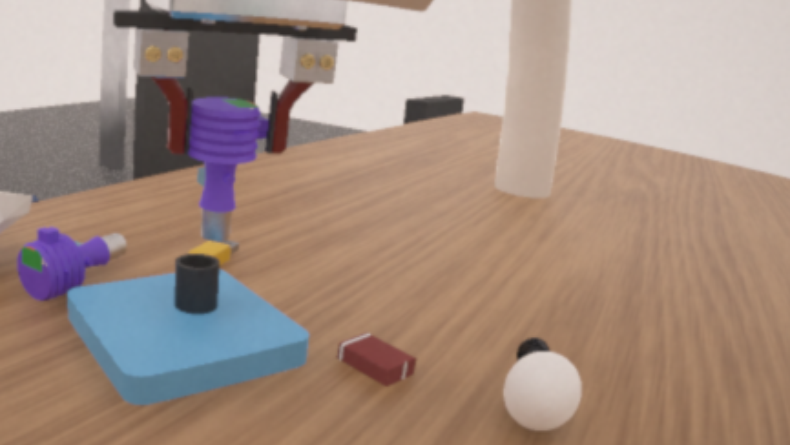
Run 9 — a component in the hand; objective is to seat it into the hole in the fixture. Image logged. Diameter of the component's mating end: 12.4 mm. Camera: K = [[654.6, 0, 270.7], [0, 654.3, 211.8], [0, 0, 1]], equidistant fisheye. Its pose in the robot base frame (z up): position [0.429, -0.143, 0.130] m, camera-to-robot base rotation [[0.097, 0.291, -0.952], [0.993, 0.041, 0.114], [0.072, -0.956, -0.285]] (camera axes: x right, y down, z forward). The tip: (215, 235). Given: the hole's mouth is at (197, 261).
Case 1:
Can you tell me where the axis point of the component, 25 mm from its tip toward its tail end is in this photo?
(219, 178)
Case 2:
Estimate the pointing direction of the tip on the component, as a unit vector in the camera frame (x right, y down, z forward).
[-0.10, 0.93, 0.35]
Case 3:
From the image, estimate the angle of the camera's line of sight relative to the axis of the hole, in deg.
69
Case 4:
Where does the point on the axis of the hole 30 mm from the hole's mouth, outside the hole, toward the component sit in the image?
(200, 190)
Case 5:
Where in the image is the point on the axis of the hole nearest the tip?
(198, 239)
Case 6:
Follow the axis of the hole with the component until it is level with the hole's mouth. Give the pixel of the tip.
(214, 257)
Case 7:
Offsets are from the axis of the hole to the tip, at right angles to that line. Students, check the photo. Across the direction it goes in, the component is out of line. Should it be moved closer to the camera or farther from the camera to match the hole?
Closer
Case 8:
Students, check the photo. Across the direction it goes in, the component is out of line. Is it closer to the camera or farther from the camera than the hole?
Farther
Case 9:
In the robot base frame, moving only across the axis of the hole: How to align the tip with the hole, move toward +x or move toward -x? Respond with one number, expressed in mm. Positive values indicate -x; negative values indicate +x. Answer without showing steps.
-6
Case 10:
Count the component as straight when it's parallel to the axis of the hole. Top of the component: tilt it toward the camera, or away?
Away
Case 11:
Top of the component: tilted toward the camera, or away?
Toward
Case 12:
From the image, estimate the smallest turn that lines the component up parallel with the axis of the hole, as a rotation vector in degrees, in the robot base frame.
[1, -4, 0]
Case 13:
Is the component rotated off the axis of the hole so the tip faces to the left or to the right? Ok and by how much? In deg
1 degree left
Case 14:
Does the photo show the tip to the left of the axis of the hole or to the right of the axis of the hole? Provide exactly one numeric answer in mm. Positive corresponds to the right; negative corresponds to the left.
7
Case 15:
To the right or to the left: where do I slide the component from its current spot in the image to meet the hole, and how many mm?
To the left, 7 mm
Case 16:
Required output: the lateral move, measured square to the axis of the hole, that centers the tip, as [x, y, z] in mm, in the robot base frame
[5.5, -6.9, 0.0]
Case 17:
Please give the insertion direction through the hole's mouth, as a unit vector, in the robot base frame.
[0.00, 0.00, -1.00]
